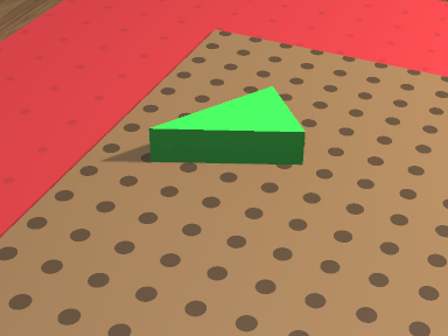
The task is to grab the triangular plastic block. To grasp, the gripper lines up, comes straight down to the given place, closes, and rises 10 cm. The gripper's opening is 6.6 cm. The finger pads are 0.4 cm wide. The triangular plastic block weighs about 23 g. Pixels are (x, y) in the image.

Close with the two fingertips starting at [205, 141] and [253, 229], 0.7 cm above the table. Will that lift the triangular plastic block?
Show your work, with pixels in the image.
Way in: a finger hits the triangular plastic block at [206, 115].
Answer: No
